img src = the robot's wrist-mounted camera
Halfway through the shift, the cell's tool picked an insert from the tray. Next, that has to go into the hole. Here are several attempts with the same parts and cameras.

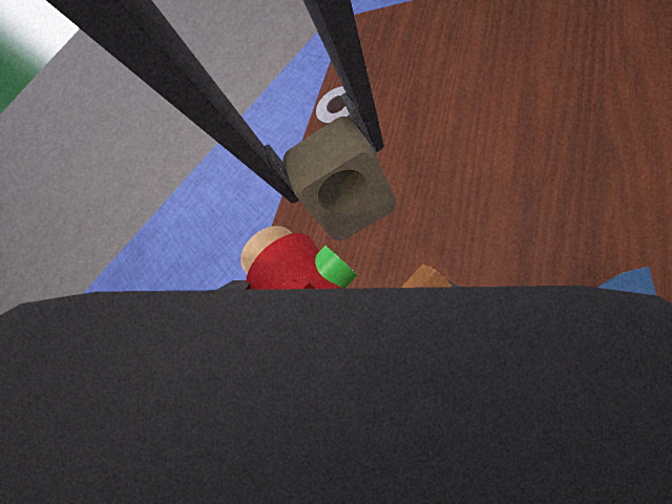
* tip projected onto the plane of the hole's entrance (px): (257, 211)
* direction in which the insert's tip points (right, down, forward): [-0.65, -0.58, 0.48]
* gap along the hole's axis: 18 mm

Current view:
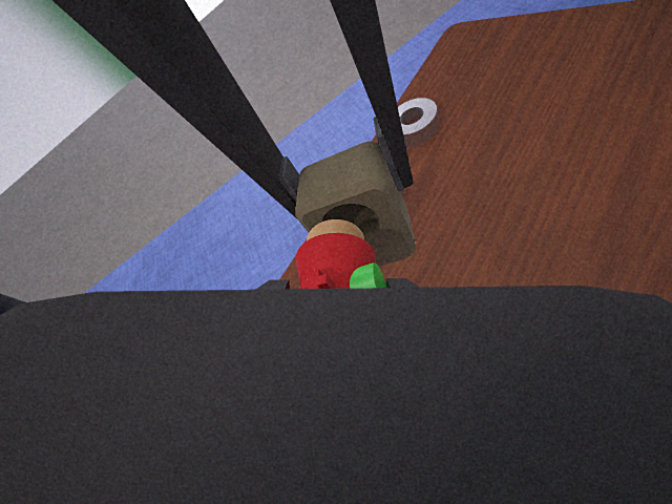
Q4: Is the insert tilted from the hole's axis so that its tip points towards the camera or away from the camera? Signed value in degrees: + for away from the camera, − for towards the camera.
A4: +1.6
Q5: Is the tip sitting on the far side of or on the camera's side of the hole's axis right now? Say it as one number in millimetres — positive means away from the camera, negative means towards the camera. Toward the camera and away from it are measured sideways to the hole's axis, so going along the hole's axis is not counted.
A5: +3
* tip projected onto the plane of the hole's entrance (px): (335, 231)
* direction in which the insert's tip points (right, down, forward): [-0.01, -0.76, 0.65]
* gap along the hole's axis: 3 mm

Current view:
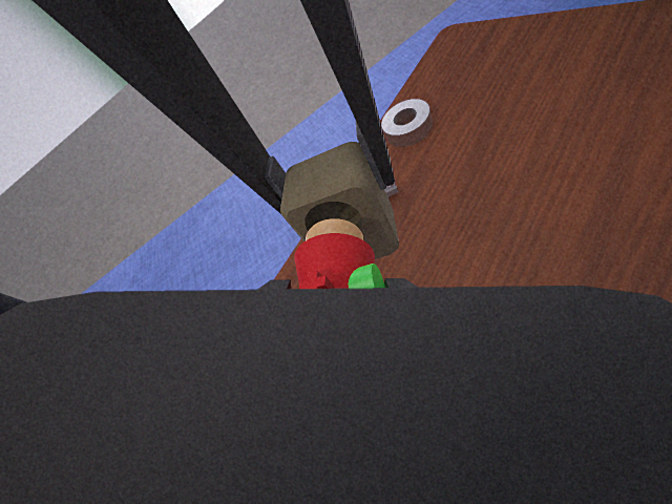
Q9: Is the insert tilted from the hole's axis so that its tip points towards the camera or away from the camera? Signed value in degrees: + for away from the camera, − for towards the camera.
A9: -0.1
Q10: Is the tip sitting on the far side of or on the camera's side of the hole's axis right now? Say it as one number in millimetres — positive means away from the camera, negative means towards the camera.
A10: 0
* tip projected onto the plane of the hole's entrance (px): (334, 223)
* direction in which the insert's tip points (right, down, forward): [-0.01, -0.78, 0.63]
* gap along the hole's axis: 6 mm

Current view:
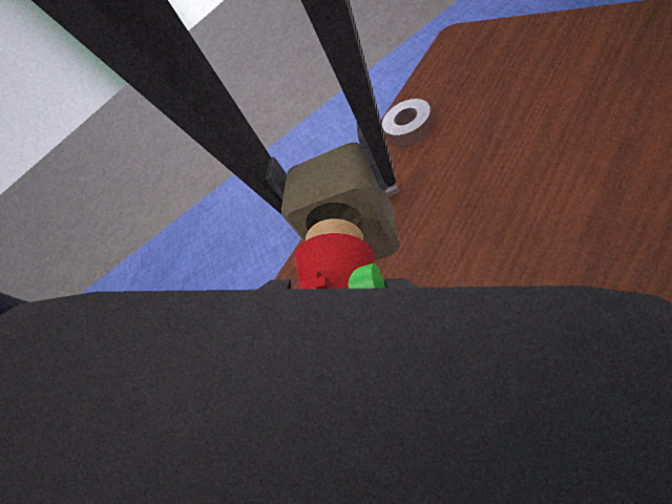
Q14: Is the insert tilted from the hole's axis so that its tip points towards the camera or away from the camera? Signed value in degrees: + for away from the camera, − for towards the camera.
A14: 0.0
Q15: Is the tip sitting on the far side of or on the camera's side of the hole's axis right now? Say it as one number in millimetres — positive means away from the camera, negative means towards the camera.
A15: 0
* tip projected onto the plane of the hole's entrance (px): (334, 224)
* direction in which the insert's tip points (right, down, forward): [-0.01, -0.78, 0.63]
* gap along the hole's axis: 6 mm

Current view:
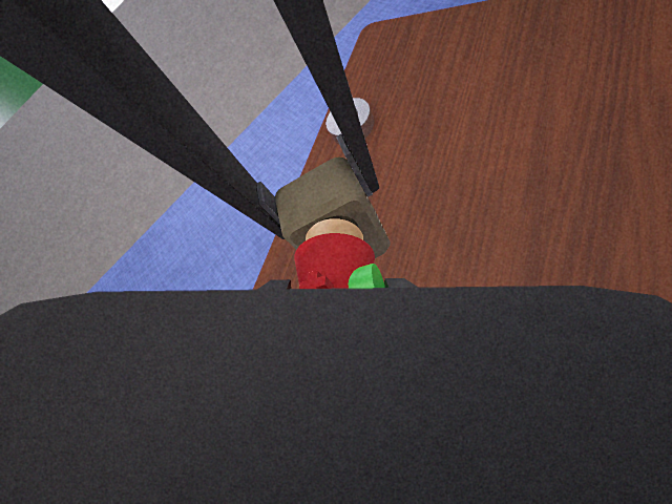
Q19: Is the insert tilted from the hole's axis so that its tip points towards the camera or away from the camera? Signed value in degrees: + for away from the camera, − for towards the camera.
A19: +3.3
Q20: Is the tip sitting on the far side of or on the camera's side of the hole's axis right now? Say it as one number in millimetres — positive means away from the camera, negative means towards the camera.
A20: -8
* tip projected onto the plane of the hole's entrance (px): (328, 221)
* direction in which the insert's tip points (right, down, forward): [-0.01, -0.78, 0.63]
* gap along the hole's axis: 8 mm

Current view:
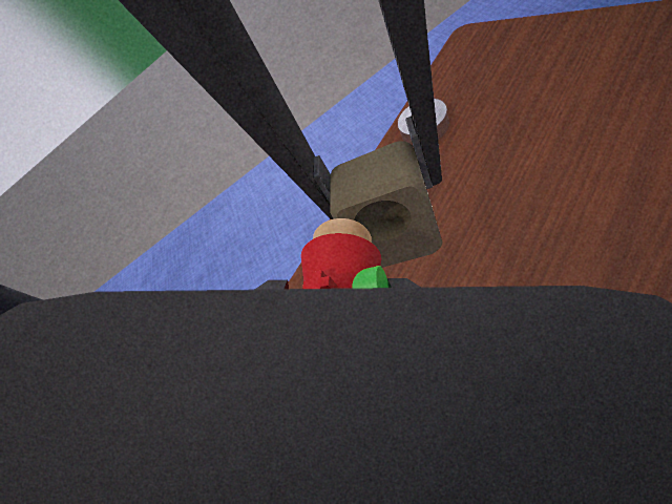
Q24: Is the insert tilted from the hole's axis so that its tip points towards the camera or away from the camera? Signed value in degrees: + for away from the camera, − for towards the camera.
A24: -0.6
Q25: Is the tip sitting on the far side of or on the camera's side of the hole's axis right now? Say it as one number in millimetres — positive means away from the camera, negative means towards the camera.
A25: -2
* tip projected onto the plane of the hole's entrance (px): (341, 221)
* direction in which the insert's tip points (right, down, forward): [0.06, -0.79, 0.61]
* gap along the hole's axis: 7 mm

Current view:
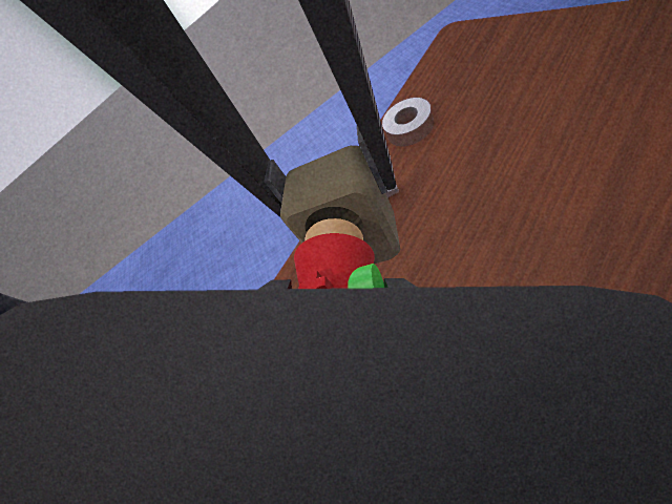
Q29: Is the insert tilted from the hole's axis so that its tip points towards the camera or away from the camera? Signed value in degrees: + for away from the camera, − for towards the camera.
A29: 0.0
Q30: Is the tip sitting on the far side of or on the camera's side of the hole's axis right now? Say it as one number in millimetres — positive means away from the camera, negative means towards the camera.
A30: 0
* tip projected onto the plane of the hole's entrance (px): (334, 227)
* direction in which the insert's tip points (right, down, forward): [-0.01, -0.78, 0.62]
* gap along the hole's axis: 4 mm

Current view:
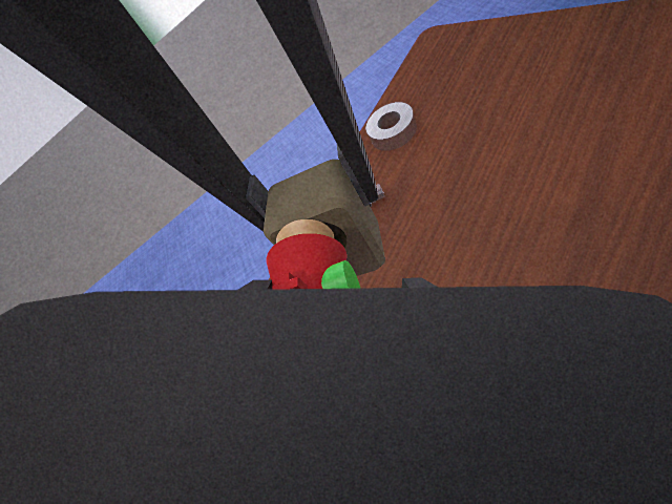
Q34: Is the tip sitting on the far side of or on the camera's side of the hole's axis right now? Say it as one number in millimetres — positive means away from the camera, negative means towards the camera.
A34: -3
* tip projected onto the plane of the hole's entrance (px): (305, 237)
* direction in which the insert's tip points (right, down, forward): [-0.12, -0.77, 0.62]
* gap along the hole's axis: 1 mm
